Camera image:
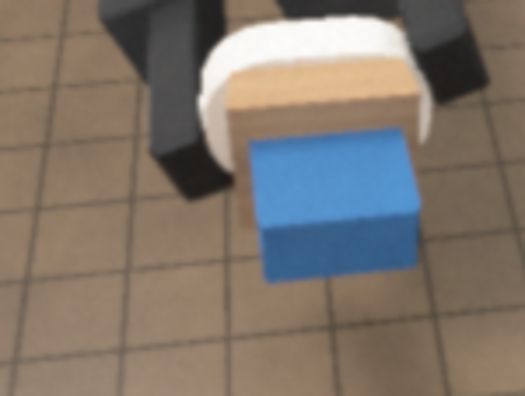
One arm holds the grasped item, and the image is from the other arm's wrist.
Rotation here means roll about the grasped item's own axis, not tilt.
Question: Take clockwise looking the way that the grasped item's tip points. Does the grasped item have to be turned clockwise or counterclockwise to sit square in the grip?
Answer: clockwise
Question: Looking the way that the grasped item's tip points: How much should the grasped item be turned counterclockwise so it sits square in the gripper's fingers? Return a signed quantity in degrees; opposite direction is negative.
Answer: -21
